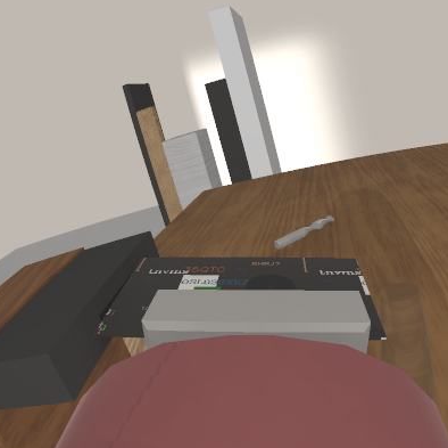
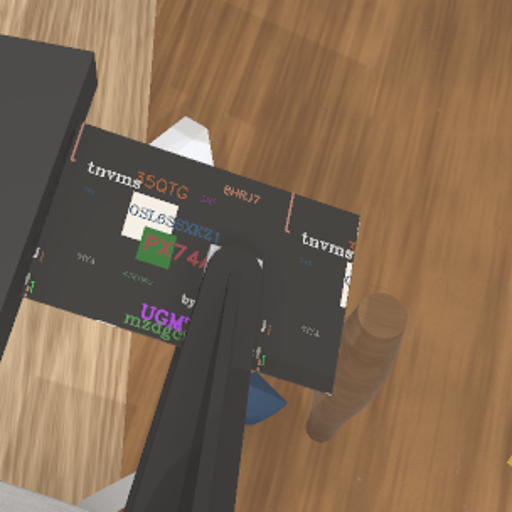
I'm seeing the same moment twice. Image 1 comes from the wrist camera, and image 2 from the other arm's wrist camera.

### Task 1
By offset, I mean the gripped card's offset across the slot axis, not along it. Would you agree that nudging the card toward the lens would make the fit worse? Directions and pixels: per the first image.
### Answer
Yes
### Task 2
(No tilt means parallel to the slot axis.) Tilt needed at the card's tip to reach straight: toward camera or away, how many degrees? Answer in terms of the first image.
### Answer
Away, 5.4°
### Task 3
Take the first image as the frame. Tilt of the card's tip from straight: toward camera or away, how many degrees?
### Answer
Toward, 5.4°
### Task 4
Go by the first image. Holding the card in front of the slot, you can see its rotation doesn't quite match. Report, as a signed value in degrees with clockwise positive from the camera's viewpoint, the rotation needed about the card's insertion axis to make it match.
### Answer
+3.0 degrees
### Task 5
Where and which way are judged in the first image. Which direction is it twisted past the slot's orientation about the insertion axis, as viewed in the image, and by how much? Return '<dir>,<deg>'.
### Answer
counterclockwise,3.0
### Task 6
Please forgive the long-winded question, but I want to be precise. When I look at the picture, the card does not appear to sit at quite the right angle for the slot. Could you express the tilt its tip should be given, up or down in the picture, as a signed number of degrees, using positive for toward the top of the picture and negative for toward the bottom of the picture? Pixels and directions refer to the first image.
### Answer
-13.0°
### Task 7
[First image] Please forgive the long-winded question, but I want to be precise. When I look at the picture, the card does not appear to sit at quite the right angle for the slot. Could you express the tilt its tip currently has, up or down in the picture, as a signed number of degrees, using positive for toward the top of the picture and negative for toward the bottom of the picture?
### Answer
+13.0°
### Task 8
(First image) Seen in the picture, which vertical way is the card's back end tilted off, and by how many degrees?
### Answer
Down, 13.0°
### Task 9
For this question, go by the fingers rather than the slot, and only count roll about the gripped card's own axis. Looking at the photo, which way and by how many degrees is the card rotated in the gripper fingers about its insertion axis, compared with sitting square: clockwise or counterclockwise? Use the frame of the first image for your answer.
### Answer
counterclockwise, 2.3°
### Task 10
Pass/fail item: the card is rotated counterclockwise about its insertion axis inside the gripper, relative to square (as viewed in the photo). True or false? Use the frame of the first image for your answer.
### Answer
True
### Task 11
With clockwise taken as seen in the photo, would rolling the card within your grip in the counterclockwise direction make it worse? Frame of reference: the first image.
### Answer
Yes
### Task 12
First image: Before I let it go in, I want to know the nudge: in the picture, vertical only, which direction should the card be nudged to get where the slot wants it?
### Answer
Up
